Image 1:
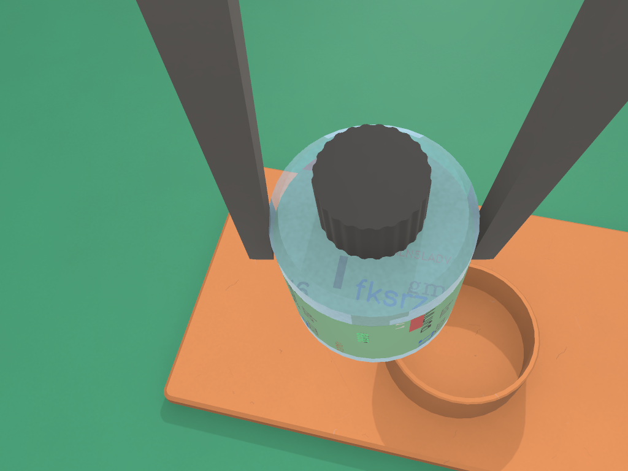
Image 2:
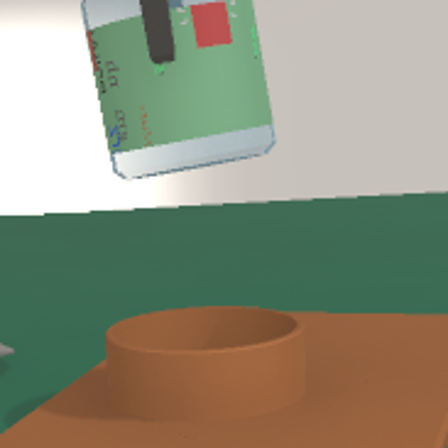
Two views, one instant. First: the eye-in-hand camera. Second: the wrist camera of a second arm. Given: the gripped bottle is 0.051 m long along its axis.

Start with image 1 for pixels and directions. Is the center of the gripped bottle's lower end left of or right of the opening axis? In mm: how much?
23.0 mm left
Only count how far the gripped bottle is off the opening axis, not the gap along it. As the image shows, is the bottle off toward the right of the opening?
No
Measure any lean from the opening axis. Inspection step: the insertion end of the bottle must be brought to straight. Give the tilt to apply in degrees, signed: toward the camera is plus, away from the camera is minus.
8.8°
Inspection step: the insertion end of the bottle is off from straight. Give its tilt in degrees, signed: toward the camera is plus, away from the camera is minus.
-8.8°
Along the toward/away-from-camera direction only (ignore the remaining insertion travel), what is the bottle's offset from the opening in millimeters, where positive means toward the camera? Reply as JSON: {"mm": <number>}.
{"mm": 9.9}
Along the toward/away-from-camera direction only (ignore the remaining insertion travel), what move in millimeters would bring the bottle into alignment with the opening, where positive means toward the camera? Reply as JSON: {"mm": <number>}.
{"mm": -9.9}
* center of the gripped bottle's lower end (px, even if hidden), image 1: (373, 284)
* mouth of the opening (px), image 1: (462, 327)
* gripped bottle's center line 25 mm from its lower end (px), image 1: (372, 241)
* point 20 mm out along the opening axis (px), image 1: (477, 294)
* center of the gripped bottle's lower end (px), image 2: (196, 166)
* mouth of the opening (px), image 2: (204, 327)
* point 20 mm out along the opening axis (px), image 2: (199, 228)
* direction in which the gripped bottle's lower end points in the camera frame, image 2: [0.18, 0.96, 0.19]
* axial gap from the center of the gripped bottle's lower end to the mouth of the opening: 29.5 mm
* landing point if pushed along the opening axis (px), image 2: (202, 301)
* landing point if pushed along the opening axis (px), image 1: (367, 334)
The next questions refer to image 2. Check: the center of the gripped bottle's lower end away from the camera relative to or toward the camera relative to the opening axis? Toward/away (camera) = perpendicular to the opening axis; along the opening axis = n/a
away
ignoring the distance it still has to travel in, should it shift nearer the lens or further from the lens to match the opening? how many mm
nearer the lens, 25.0 mm
